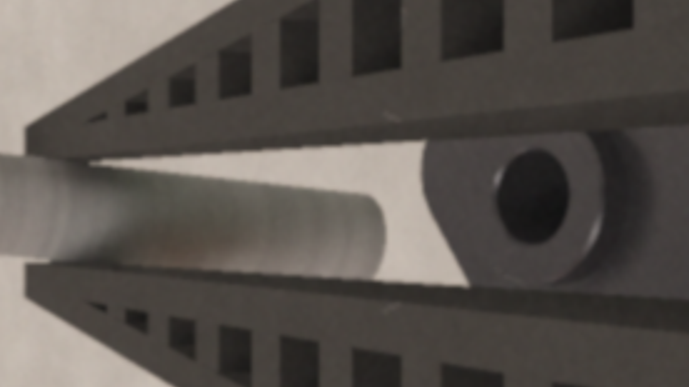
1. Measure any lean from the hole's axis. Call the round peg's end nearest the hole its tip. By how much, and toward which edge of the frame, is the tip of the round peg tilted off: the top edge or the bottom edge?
3.9° toward the bottom edge
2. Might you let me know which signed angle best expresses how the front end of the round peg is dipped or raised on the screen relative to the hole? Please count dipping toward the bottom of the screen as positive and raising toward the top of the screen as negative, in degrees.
+3.9°
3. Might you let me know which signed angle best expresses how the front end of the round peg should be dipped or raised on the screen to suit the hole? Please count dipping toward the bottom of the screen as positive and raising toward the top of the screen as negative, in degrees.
-3.9°
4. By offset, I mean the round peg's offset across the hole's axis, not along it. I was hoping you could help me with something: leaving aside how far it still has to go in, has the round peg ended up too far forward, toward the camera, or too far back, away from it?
forward
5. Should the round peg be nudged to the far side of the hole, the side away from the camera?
Yes
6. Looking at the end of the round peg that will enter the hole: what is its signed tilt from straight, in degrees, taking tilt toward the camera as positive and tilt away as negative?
5.0°
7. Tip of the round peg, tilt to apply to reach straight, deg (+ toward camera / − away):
-5.0°
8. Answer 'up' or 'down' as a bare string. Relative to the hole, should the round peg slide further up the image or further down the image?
up
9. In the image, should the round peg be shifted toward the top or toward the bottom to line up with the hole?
Toward the top
